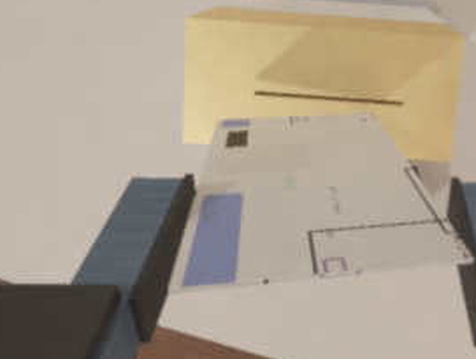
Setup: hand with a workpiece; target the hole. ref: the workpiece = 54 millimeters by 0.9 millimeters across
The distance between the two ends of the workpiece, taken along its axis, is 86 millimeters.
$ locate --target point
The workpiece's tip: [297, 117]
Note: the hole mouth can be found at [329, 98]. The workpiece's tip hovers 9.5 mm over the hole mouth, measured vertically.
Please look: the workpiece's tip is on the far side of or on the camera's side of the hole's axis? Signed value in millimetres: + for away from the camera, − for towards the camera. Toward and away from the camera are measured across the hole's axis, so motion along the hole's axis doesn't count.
6.6
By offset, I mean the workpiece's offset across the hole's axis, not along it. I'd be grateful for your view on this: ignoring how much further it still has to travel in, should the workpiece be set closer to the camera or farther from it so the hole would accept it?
closer
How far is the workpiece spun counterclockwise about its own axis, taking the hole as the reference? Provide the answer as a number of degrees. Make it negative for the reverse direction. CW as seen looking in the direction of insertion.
3
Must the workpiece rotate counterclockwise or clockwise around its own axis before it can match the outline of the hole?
Clockwise
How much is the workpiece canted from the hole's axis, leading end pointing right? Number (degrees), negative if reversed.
-10
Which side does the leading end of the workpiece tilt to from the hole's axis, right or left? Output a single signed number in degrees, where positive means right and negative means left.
-10
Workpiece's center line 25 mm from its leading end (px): [303, 144]
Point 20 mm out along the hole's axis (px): [325, 116]
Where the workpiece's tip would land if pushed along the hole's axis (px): [300, 108]
